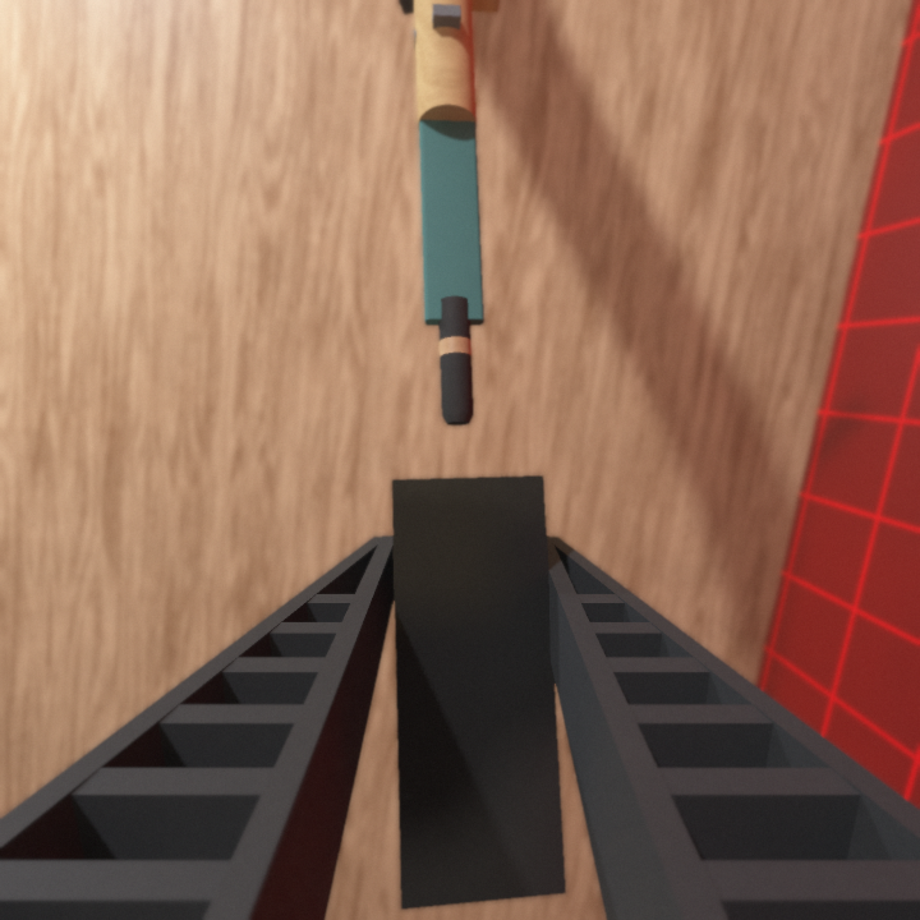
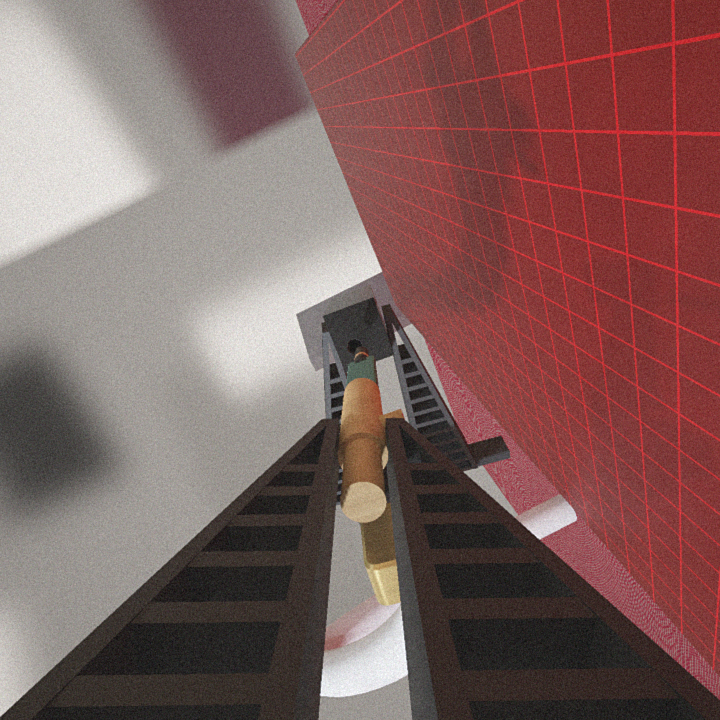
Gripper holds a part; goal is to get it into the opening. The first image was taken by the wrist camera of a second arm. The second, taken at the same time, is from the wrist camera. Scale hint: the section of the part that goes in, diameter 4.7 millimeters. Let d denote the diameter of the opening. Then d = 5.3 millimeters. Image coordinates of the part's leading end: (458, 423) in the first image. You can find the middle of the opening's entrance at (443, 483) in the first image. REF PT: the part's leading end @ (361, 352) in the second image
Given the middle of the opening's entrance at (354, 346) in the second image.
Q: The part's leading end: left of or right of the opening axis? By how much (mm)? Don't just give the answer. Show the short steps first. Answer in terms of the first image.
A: Leading end at (458, 423), opening at (443, 483)
Gap along the axis ≈ 8.4 mm
Pushed straight in, it lands at (460, 482)
Its miss has a component of 17.3 px right
Scale that way ≈ 7.14 px/mm
Offset = 17.3 / 7.14 = 2.4 mm
So: 2.4 mm right

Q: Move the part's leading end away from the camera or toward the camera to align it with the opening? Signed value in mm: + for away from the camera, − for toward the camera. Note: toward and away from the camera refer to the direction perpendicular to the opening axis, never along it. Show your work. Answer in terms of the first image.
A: The first image: leading end at (458, 423), opening at (443, 483)
The second image: leading end at (361, 352), opening at (354, 346)
Let g be the gap along the axis, d the offset away from the first image's camera, and s the offset to the right in the first image
s ≈ 2.4 mm
In the first image it looks 8.4 mm out along the axis: 1.0 g - 0.09 d = 8.4
In the second image it looks 1.8 mm out along the axis: 0.22 g - 0.92 d - 0.33 s = 1.8
Solving: g = 8.3 mm, d = -0.8 mm
So: 0.8
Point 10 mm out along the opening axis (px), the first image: (440, 414)
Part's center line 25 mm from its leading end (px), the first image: (452, 256)
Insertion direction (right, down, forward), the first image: [0.04, 0.99, -0.12]
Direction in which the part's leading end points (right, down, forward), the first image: [0.04, 0.99, -0.12]
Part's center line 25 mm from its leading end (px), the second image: (362, 372)
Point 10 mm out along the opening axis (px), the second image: (354, 352)
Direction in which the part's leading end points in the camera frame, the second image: [-0.01, -0.26, 0.97]
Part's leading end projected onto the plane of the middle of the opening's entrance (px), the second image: (361, 346)

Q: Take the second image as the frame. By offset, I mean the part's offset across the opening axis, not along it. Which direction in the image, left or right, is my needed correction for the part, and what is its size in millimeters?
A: Left, 2.6 mm
